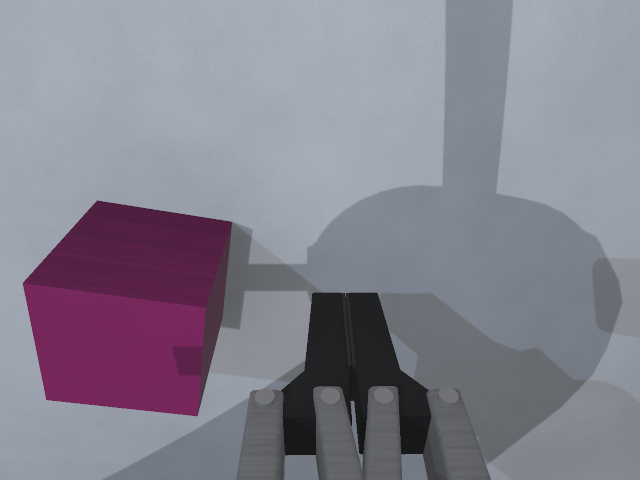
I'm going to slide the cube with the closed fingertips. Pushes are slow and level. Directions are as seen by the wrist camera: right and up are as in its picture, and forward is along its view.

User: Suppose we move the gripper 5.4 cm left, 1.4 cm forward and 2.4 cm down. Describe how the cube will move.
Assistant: It slides, and turns clockwise by about 30° (seen from above).
